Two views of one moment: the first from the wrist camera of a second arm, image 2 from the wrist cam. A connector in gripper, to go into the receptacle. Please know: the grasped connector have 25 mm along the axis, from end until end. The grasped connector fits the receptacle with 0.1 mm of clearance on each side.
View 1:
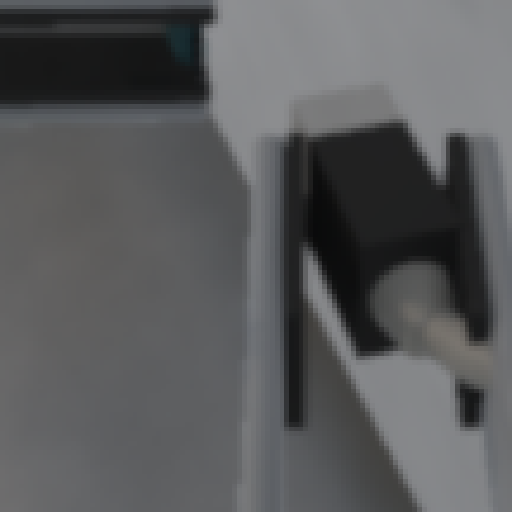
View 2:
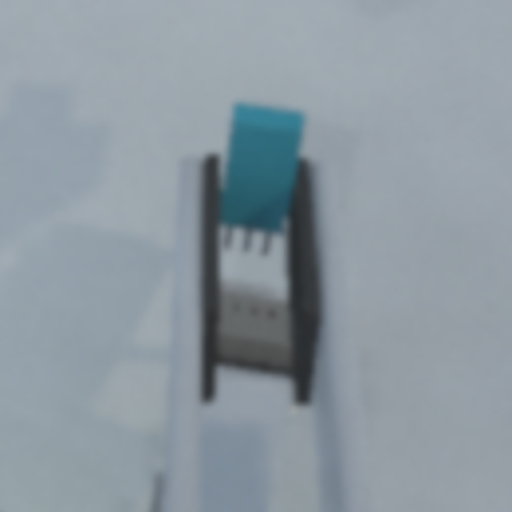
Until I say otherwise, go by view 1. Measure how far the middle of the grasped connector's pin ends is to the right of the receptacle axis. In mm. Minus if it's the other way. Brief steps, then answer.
Leading end at (202, 61), receptacle at (336, 147)
Gap along the axis ≈ 24.7 mm
Pushed straight in, it lands at (253, 186)
Its miss has a component of 91.8 px to the left
Scale that way ≈ 9.0 px/mm
Offset = 91.8 / 9.0 = 10.2 mm
So: -10.2
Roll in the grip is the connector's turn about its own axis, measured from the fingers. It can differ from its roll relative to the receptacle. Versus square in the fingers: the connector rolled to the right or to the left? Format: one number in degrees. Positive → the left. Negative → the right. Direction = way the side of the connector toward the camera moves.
6
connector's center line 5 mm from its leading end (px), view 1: (193, 39)
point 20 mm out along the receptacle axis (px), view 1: (287, 47)
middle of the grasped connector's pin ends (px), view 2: (245, 250)
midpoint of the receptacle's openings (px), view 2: (254, 310)
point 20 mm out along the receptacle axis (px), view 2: (273, 223)
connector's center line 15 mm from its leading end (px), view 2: (259, 172)
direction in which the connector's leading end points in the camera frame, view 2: [-0.07, 0.74, 0.67]
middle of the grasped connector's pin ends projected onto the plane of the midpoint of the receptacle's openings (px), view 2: (225, 359)
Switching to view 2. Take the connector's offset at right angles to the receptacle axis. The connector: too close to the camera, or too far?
Too close
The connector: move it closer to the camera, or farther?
Farther
